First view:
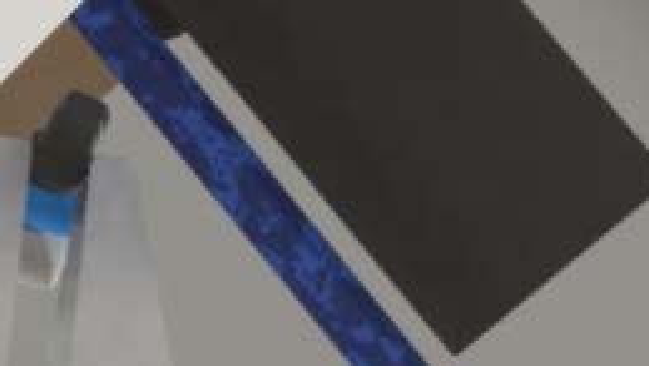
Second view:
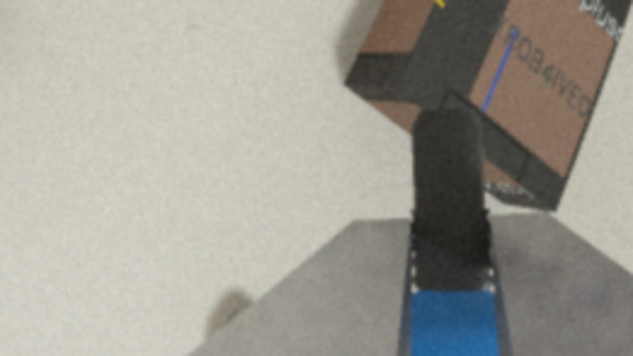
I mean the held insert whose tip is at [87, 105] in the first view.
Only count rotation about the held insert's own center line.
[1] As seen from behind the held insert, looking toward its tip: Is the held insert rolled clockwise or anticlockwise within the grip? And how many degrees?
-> 17 degrees anticlockwise
